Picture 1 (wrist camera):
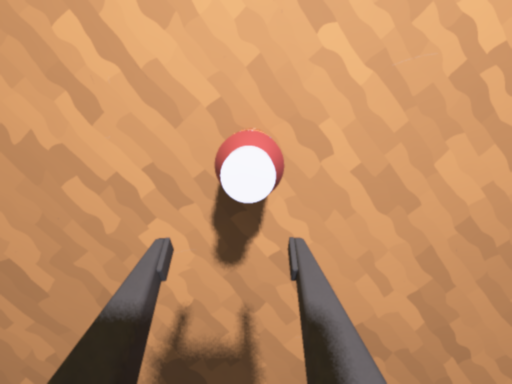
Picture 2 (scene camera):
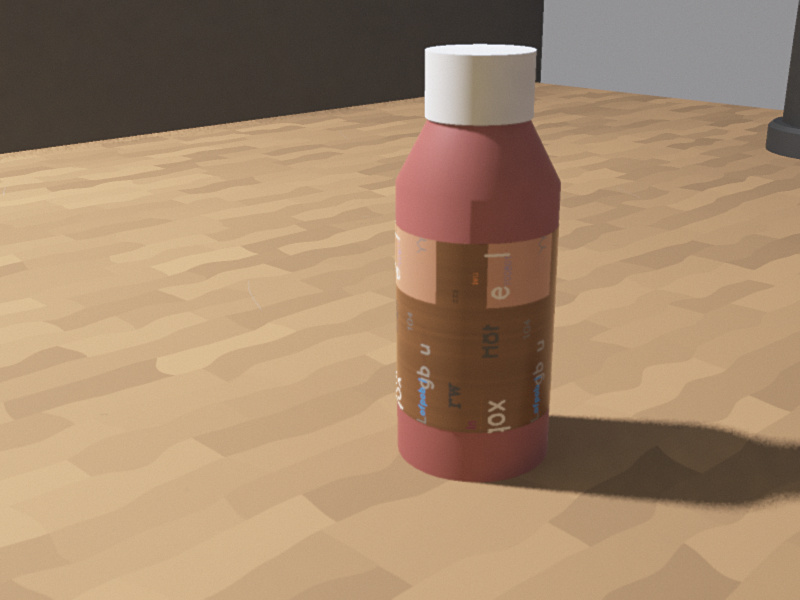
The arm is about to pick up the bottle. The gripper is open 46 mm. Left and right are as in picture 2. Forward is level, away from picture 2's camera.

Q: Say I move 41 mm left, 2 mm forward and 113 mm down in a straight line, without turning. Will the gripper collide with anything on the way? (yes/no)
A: yes
